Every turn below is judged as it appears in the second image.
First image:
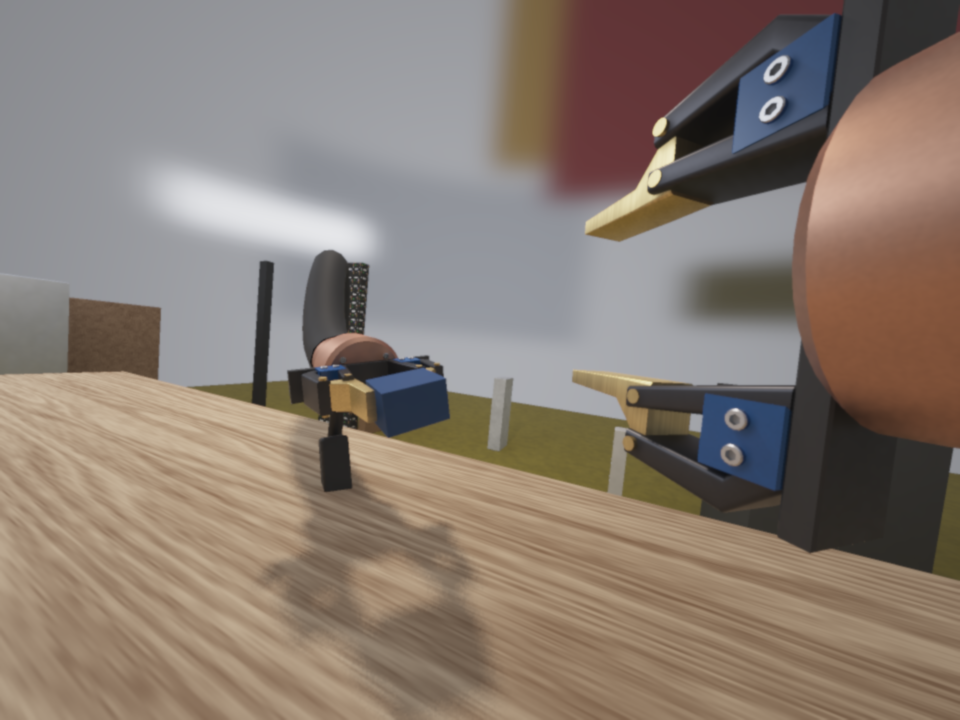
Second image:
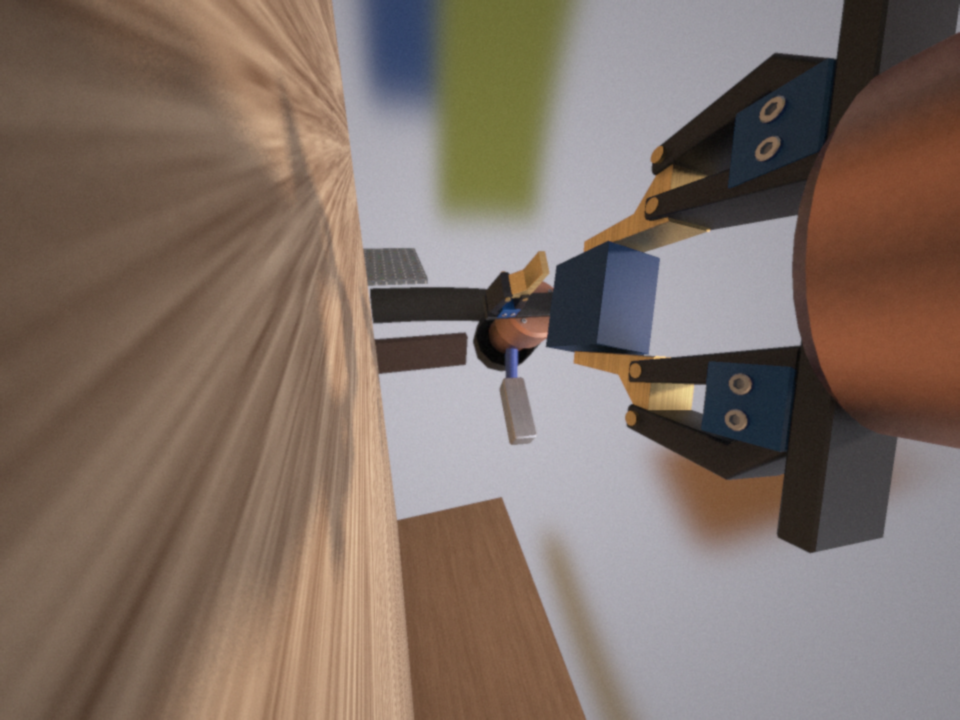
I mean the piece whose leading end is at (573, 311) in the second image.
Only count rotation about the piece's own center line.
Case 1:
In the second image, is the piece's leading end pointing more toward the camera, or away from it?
away
